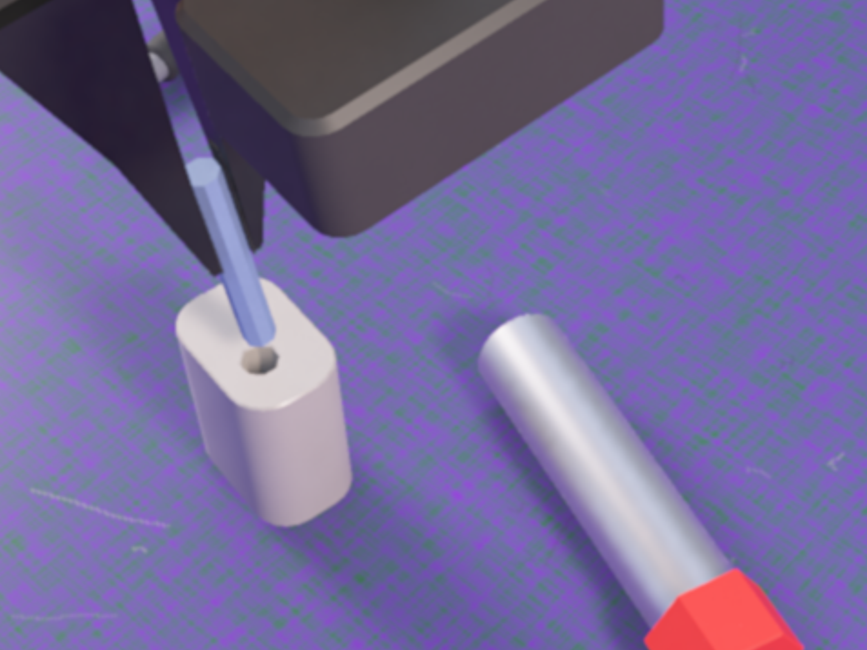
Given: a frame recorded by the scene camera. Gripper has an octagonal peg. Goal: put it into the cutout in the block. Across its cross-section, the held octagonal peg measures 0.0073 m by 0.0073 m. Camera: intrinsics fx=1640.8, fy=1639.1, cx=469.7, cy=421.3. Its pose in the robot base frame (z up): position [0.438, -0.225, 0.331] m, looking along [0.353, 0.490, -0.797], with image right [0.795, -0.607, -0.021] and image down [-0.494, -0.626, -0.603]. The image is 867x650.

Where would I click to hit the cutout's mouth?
(260, 359)
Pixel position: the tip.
(259, 333)
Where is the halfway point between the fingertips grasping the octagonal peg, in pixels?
(233, 257)
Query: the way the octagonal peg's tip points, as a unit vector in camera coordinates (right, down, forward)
[0.11, 0.55, 0.83]
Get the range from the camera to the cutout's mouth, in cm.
37.7 cm
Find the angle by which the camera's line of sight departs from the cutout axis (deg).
40.1°
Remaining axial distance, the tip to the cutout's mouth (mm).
9.5 mm
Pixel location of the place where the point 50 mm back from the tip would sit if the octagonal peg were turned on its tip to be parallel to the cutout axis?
(228, 171)
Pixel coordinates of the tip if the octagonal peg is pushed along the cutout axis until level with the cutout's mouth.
(264, 360)
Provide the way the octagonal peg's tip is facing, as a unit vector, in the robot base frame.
[0.11, -0.01, -0.99]
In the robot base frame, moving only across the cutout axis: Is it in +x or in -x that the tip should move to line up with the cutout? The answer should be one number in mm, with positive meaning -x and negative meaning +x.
+0.7
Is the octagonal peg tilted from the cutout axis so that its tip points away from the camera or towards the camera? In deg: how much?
Away, 2.3°
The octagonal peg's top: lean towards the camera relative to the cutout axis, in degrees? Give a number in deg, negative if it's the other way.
+2.3
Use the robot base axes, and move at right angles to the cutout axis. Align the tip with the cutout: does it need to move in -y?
No
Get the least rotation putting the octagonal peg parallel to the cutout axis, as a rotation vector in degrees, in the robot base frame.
[0, 6, 0]
